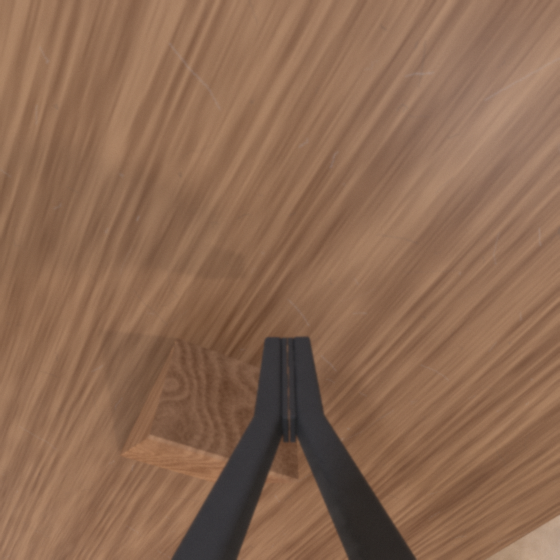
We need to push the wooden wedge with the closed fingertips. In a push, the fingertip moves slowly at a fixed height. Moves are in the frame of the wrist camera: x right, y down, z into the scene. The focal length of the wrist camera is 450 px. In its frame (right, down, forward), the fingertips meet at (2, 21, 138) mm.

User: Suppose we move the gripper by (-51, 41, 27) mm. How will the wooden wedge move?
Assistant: It slides, and turns counterclockwise by about 30° (seen from above).

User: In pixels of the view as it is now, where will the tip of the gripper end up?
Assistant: (148, 449)

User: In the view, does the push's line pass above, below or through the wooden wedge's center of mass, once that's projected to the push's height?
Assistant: Above it

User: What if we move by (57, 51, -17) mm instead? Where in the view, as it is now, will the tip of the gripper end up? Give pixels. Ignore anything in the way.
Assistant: (499, 548)

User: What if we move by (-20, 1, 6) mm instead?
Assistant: (226, 351)
